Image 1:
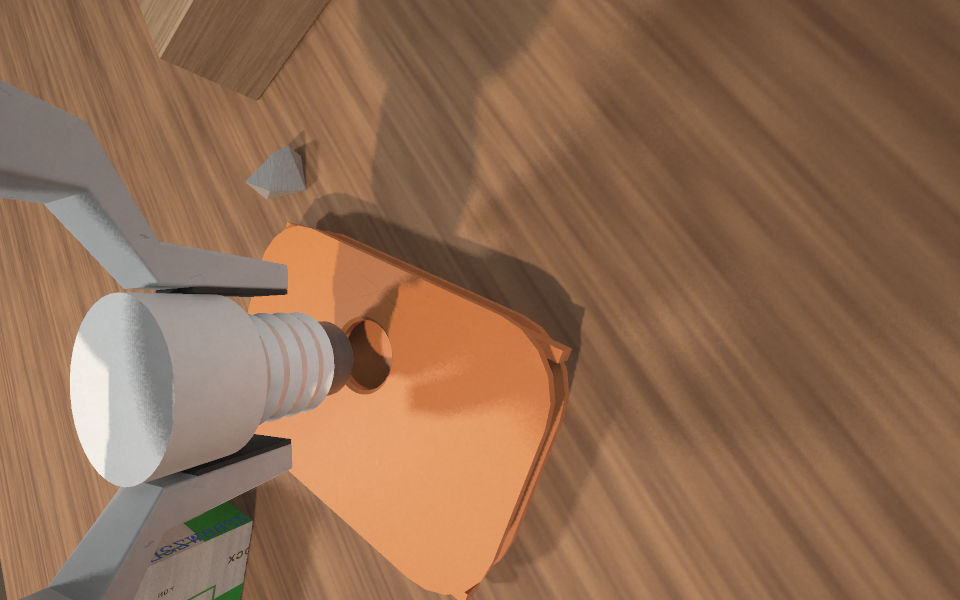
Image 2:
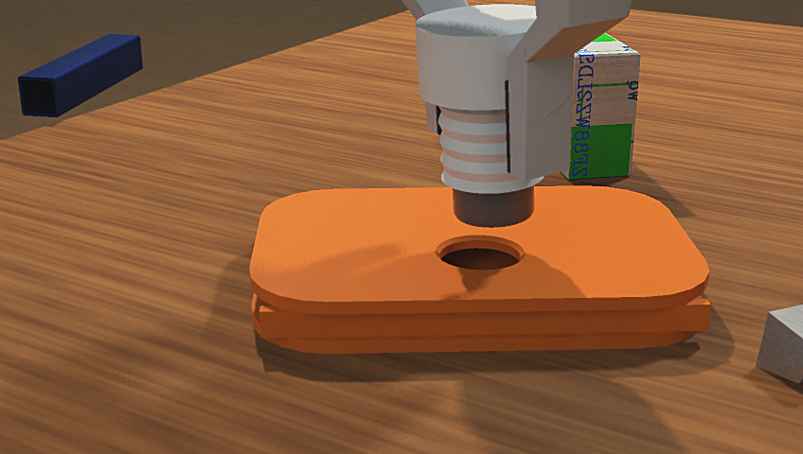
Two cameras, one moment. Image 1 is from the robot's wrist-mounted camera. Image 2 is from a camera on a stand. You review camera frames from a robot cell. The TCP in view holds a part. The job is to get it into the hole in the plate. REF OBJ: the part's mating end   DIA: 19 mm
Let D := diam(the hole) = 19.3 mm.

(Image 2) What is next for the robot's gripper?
Tilt the part's back end 3° to the right, pivoting on its leading end. Shift the part 3.0 mm to the left and 1.6 mm nearer to the camera. Then slide it straight in.
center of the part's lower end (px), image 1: [326, 357]
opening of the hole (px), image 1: [362, 355]
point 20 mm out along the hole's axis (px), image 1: [300, 363]
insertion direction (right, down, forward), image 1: [0.49, 0.02, 0.87]
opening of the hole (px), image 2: [480, 251]
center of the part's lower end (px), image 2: [493, 212]
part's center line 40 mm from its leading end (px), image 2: [488, 45]
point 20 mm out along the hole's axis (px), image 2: [482, 172]
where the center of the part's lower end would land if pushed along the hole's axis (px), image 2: [492, 249]
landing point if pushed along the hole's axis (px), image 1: [353, 354]
